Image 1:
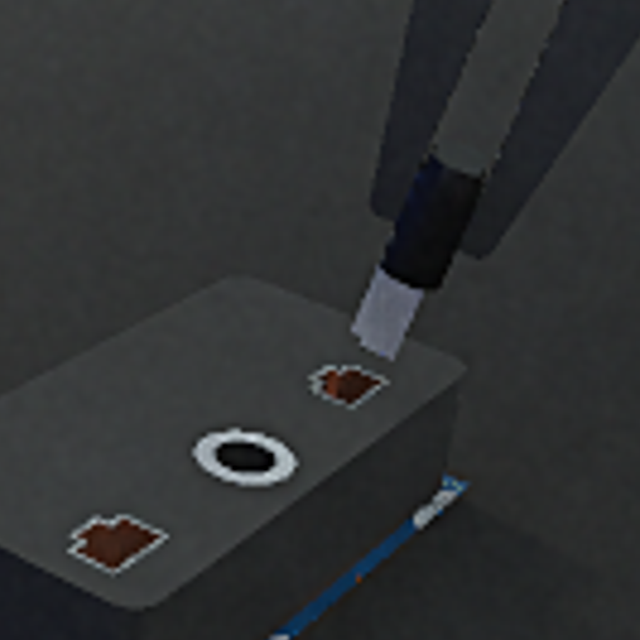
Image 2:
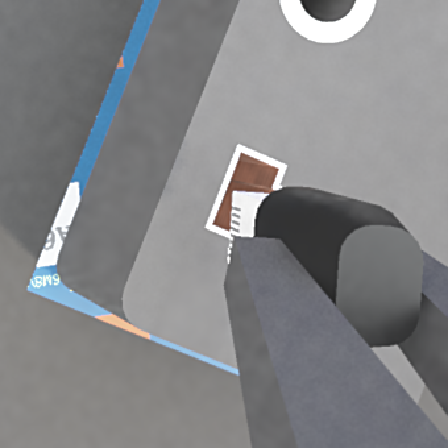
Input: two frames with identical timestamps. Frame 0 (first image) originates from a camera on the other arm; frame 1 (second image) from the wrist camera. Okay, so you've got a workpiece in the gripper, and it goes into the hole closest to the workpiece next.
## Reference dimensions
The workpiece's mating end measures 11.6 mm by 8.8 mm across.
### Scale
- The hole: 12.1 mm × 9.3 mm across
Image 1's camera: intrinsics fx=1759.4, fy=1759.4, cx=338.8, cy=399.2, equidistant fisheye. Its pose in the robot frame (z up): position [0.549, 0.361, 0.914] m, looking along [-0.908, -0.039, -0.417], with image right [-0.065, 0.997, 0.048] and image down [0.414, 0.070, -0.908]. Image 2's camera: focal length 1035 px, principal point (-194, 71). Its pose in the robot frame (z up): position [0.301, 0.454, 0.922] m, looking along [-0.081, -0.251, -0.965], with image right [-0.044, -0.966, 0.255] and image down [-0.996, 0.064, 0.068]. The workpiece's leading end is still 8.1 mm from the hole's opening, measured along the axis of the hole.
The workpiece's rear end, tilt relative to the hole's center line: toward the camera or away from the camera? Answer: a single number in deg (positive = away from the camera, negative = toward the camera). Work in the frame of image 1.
-1
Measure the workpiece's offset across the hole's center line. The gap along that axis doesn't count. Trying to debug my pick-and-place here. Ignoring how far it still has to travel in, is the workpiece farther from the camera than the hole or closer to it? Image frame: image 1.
Farther
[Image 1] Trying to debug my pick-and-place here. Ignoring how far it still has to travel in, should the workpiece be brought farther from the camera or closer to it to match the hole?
Closer
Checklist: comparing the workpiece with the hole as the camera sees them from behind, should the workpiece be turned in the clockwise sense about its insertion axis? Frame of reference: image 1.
Yes
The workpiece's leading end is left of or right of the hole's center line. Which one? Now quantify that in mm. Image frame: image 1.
right, 3.9 mm
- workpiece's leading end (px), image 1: (381, 339)
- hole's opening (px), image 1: (350, 385)
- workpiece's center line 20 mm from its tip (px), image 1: (423, 244)
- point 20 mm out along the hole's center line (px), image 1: (368, 283)
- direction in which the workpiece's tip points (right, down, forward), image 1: [-0.35, 0.81, 0.48]
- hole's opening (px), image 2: (245, 196)
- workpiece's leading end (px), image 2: (252, 232)
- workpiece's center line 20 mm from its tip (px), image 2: (311, 257)
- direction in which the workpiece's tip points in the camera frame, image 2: [0.06, 0.00, 1.00]
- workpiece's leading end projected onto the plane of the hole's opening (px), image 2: (222, 223)
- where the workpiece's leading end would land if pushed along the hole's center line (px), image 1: (373, 379)
